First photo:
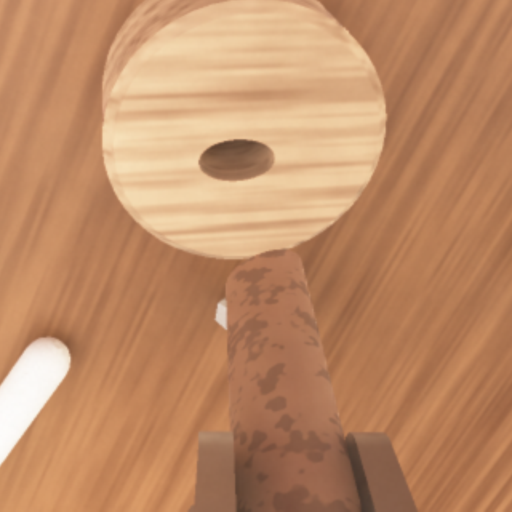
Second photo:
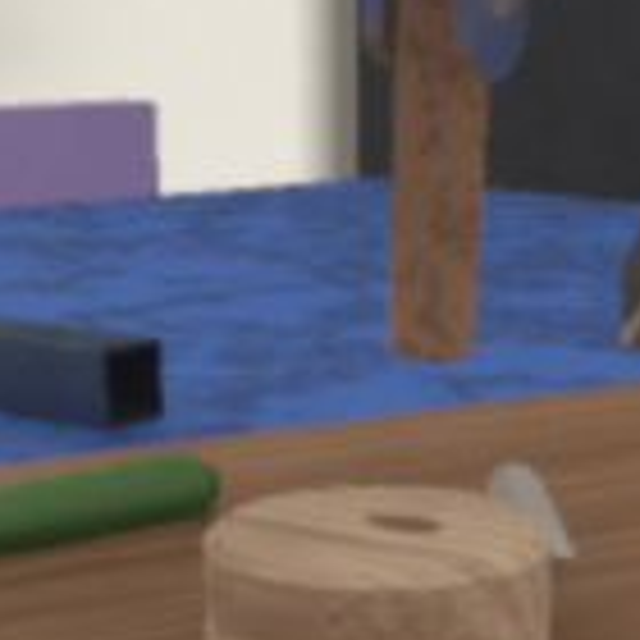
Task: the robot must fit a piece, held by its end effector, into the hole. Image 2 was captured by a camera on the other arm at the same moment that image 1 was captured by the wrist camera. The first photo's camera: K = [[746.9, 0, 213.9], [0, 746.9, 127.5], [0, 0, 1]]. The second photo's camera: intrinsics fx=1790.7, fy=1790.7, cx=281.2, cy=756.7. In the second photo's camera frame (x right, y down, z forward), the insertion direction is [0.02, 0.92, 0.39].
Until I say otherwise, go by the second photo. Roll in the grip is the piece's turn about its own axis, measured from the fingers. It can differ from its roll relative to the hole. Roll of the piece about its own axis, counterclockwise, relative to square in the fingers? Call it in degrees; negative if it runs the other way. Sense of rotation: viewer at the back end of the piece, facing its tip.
+29
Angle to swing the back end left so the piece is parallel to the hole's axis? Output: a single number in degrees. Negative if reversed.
+2
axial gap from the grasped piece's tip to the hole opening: 23.6 mm
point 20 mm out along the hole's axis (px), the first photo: (257, 220)
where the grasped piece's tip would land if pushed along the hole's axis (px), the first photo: (238, 196)
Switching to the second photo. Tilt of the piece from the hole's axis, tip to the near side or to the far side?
far side
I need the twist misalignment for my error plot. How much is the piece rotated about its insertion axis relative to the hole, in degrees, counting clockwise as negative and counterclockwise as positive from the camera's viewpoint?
29°
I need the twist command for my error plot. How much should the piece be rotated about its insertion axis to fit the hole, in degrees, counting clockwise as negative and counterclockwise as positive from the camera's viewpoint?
-29°
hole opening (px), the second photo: (401, 522)
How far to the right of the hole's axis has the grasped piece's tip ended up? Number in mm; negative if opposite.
+3.9
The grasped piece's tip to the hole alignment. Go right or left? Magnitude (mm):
left, 3.9 mm
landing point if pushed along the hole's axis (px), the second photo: (427, 511)
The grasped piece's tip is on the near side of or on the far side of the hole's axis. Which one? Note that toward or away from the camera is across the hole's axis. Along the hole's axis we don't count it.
far side
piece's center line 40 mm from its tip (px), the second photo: (442, 60)
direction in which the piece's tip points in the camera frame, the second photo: [0.00, 0.83, 0.55]
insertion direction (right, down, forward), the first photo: [-0.13, -0.42, 0.90]
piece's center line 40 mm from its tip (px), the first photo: (288, 465)
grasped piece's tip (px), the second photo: (430, 352)
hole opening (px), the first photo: (236, 160)
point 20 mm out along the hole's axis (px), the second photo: (402, 385)
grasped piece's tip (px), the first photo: (263, 274)
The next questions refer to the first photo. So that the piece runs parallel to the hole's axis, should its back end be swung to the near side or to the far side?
far side
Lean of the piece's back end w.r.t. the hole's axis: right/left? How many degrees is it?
left, 5°
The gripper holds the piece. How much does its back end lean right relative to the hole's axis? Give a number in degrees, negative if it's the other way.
-5
